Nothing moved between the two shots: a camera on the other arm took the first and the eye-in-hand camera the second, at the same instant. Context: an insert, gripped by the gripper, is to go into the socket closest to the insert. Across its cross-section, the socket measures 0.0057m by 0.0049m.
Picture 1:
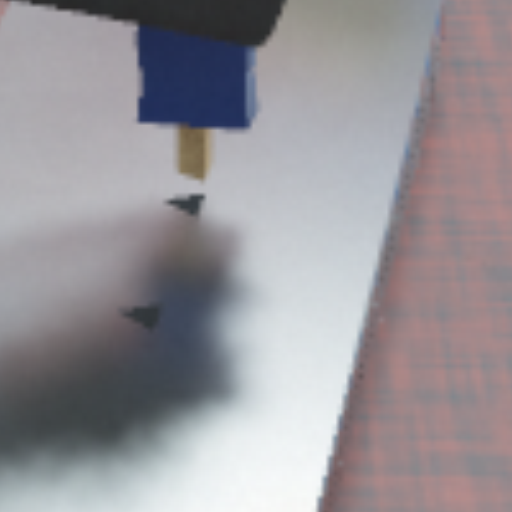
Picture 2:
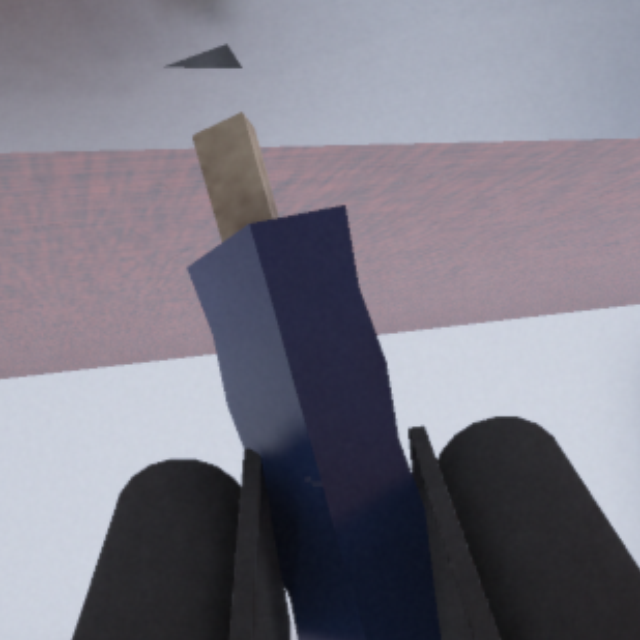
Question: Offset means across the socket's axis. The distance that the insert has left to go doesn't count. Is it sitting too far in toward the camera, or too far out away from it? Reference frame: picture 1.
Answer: Too far out away from it
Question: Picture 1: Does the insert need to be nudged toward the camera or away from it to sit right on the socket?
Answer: Toward it
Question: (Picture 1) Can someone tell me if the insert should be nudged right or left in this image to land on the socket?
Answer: It should be nudged left.
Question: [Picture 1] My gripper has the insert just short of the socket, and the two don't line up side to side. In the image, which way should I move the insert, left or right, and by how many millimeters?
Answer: Left, 1.0 mm
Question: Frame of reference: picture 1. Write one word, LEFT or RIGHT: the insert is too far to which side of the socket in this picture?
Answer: RIGHT
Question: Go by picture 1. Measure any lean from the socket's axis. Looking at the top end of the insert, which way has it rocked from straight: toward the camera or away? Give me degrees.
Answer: Away from the camera, 7.6°
